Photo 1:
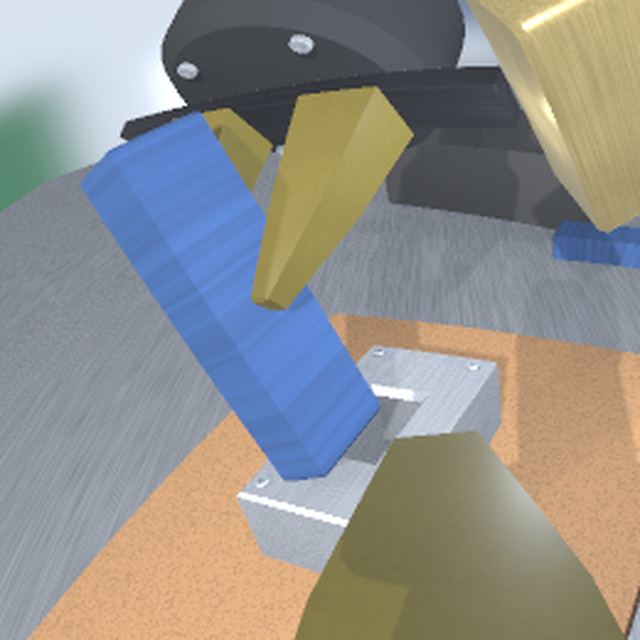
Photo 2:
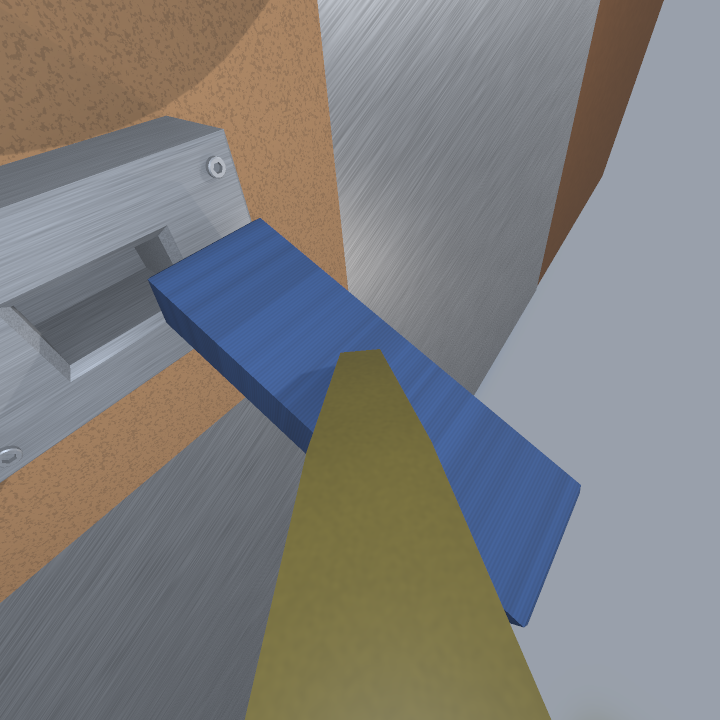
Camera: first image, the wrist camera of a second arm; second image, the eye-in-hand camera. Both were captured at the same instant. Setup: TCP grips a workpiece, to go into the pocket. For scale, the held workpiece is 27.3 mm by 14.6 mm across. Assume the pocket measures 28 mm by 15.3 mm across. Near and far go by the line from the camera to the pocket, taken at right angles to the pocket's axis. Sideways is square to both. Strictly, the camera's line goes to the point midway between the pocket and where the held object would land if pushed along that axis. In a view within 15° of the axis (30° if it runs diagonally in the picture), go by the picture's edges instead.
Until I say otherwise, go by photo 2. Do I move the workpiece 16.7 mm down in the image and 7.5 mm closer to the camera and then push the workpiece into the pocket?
No. Swing the workpiece's back end 9 degrees up in the image and 20 degrees closer to the camera, pivoting on its tip. Then make that move, and guide it straight in.
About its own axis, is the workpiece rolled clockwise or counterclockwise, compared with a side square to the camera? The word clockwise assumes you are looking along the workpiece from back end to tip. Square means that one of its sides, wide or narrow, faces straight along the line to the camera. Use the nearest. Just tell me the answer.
clockwise
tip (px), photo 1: (335, 445)
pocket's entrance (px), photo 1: (373, 421)
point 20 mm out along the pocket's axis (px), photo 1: (359, 359)
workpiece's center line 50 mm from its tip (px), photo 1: (223, 275)
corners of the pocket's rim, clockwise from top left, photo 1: (373, 389), (420, 396), (372, 458), (323, 448)
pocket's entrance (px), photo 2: (119, 303)
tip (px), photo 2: (210, 267)
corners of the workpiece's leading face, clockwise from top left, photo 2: (150, 277), (253, 220), (255, 260), (166, 315)
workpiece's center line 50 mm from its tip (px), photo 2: (382, 419)
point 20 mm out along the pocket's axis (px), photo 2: (171, 343)
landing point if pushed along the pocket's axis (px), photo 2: (194, 258)
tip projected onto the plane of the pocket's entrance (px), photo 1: (340, 464)
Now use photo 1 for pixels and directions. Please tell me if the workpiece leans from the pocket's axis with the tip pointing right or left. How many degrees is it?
right, 17 degrees
